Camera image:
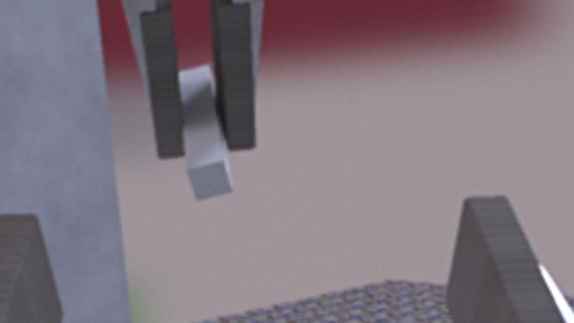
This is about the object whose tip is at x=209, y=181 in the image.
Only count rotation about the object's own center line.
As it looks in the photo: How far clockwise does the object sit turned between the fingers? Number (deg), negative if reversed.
-10.2
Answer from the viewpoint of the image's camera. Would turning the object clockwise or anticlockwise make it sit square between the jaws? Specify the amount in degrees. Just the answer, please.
Clockwise, 10.2°
